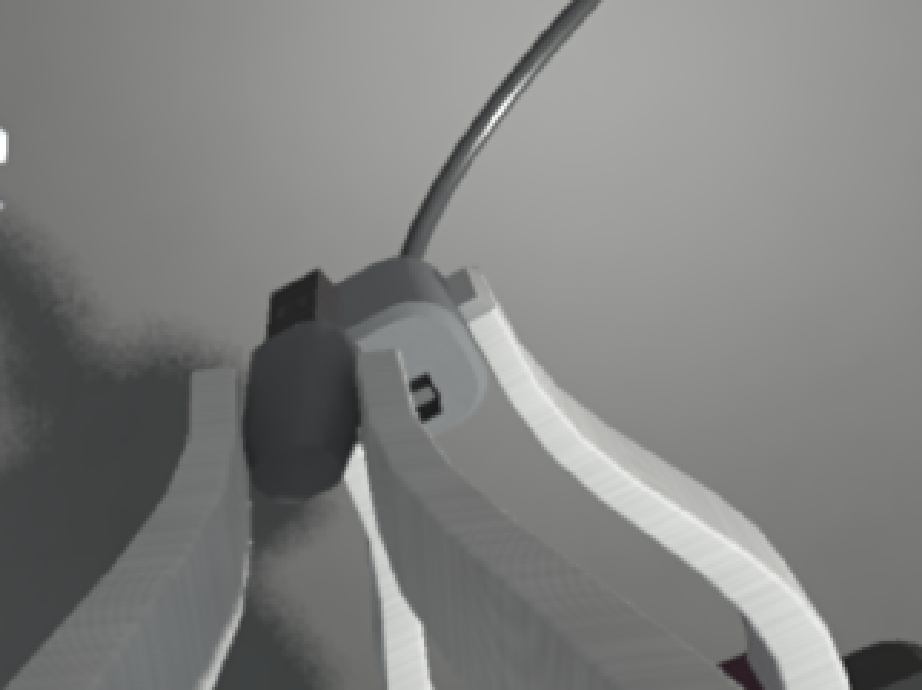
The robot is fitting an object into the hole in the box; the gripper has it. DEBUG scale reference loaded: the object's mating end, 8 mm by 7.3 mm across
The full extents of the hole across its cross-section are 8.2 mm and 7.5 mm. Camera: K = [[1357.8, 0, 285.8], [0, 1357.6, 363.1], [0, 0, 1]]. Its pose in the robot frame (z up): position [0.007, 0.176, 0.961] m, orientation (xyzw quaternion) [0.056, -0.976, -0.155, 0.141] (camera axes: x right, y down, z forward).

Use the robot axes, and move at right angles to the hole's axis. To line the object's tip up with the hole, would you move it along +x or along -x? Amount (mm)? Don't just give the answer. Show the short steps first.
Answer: Move right ≈ 11.1 mm, along [-0.90, -0.37, 0.24]
Move to the far side ≈ 26.6 mm, along [-0.39, 0.92, -0.07]
x: 11.1 × -0.9 + 26.6 × -0.39 = -20.4 mm
Answer: 20.4 mm -x

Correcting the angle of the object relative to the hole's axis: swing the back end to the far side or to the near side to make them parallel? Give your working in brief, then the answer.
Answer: If it were straight, the object would be seen about 24° from end-on
It's seen about 40° from end-on
Its back end leans 40 - 24 = 16° to the far side, so its tip points to the near side
Answer: near side

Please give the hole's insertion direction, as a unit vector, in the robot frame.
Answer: [-0.19, -0.16, -0.97]

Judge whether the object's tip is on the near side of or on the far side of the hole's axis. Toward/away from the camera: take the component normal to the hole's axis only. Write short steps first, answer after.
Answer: Tip at x=310, y=296, hole at x=414, y=403
Gap along the axis ≈ 12.7 mm
Pushed straight in, it lands at x=305, y=260
Its miss has a component of 162.7 px to the near side
Scale that way ≈ 6.13 px/mm
Offset = 162.7 / 6.13 = 26.5 mm
Answer: near side

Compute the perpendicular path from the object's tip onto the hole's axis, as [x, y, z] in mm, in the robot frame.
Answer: [-20.5, 20.2, 0.7]

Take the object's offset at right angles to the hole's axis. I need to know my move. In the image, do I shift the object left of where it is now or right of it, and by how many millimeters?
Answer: Right of it, 11.1 mm

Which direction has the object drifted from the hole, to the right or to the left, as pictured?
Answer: It has drifted to the left.

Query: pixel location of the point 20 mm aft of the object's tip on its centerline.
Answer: x=302, y=400

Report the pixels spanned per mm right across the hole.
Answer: 6.7

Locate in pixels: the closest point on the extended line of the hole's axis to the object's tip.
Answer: x=425, y=445

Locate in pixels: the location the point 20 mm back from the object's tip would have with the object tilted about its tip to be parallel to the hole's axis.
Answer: x=320, y=363
